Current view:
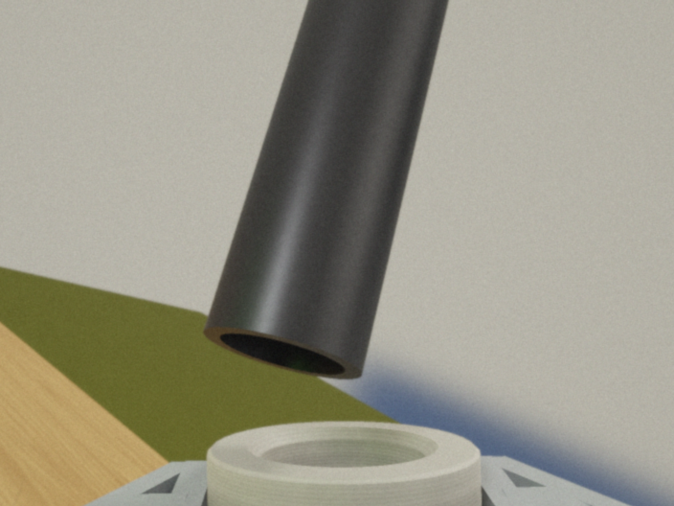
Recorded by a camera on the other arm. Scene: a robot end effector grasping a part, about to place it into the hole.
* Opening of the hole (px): (341, 444)
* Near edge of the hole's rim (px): (346, 464)
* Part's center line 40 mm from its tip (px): (370, 34)
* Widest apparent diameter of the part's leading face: 165 px
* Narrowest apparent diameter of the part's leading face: 30 px
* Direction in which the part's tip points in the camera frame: [-0.25, 0.92, -0.29]
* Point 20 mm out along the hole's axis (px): (338, 254)
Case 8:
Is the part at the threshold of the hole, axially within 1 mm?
No
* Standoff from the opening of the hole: 10 mm
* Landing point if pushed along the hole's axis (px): (283, 452)
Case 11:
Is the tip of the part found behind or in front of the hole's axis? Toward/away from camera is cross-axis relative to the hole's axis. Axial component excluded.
In front
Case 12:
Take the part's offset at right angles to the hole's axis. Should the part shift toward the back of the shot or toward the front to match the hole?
Toward the back
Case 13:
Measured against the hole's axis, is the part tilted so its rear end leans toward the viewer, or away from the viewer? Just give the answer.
Away
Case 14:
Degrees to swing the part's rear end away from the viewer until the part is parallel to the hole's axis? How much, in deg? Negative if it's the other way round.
-15
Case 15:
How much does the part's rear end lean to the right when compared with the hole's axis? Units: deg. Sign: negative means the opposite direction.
15
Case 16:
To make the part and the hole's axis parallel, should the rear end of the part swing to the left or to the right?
Left
